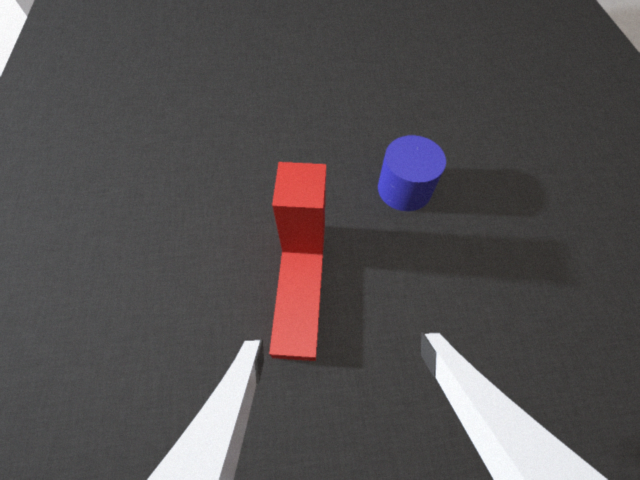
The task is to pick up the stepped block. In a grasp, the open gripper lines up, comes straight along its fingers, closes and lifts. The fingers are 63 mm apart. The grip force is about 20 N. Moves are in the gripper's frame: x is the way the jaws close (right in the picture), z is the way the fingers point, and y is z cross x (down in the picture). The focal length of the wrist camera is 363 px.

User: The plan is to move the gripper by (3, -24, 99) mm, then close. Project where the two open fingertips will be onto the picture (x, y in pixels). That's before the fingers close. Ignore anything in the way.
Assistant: (285, 240) and (382, 236)

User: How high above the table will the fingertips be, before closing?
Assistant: 20 mm

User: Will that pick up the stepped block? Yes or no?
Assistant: No

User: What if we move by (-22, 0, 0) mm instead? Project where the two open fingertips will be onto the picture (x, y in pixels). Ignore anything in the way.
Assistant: (208, 351) and (366, 344)

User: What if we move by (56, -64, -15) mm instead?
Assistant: (418, 185) and (611, 179)
